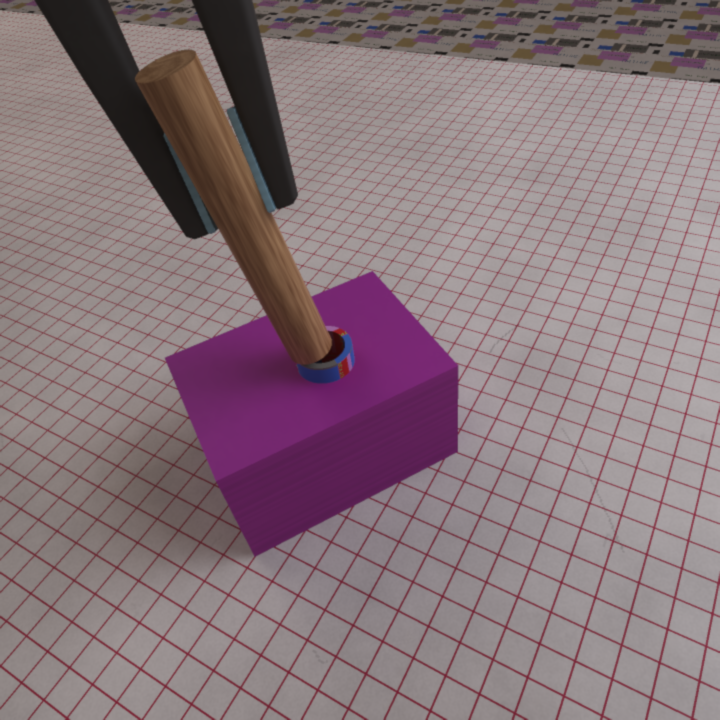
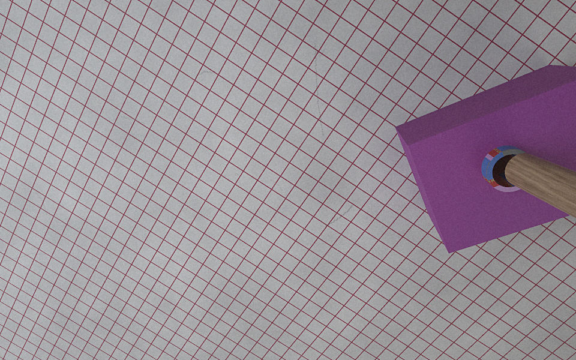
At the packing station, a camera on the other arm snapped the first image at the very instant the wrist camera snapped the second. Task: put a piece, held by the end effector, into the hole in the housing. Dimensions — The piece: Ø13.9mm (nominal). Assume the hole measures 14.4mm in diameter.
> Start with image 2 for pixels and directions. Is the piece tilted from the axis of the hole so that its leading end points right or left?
left
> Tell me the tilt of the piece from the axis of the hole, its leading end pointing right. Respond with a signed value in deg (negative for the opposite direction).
-10
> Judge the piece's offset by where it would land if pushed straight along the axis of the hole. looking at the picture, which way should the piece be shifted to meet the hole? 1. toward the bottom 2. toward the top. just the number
1
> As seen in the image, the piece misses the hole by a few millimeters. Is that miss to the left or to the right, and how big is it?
To the right, 4 mm
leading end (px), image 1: (310, 347)
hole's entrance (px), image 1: (322, 346)
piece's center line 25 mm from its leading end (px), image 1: (280, 288)
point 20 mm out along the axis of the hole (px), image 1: (311, 298)
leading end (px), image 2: (521, 169)
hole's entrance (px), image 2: (510, 171)
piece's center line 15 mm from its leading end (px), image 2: (545, 180)
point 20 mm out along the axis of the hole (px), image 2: (531, 186)
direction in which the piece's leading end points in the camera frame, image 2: [-0.04, -0.30, 0.95]
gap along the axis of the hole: 1 mm
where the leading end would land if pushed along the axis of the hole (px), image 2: (520, 168)
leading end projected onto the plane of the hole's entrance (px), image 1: (311, 350)
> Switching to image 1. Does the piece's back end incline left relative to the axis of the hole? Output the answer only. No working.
yes
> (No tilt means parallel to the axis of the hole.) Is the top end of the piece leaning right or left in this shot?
Left.
